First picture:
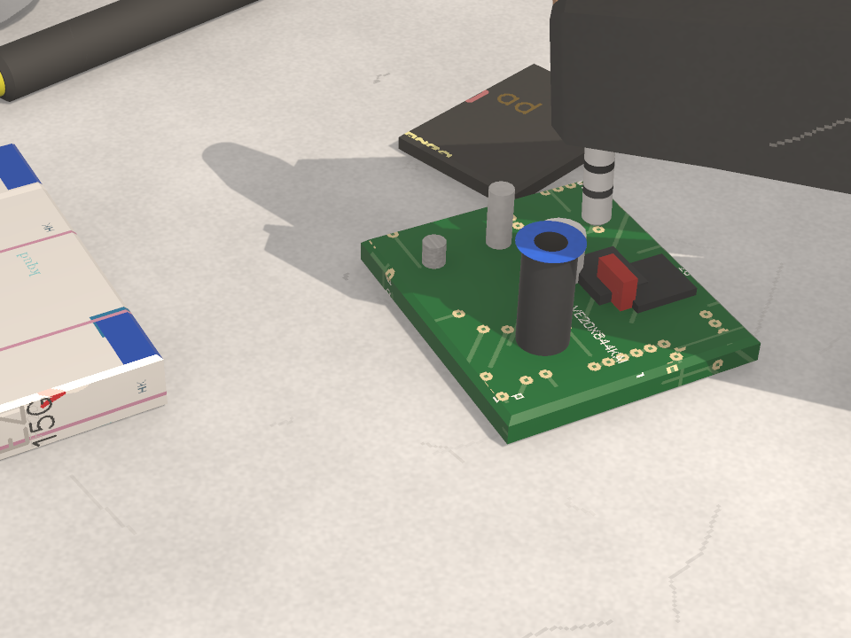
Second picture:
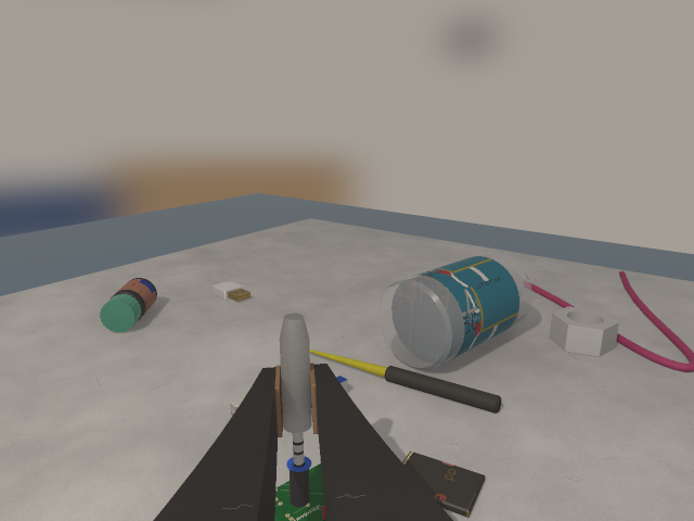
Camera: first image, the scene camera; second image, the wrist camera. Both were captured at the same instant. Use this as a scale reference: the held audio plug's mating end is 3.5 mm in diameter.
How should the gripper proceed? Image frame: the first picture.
Tilt the held audio plug's upper end 3 degrees right, pivoting on its tip. Move the held audio plug 5.1 mm left. Then guide it straight in.
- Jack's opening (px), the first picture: (550, 241)
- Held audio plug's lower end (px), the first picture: (596, 219)
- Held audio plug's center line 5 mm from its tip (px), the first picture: (598, 184)
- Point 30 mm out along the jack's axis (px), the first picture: (570, 18)
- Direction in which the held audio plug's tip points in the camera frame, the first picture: [0.02, 0.77, 0.63]
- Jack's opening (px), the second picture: (299, 463)
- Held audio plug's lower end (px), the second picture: (298, 463)
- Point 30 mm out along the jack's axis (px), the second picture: (297, 385)
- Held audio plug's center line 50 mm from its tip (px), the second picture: (293, 320)
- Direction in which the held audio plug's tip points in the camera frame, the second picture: [0.01, 0.97, 0.24]
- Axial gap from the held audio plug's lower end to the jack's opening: 4.0 mm
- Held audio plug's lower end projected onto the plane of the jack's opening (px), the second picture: (299, 473)
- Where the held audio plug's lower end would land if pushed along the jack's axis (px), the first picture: (593, 247)
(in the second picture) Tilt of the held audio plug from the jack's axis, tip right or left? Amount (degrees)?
Right, 1 degree
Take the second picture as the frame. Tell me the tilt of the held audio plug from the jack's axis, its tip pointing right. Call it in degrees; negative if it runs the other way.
1
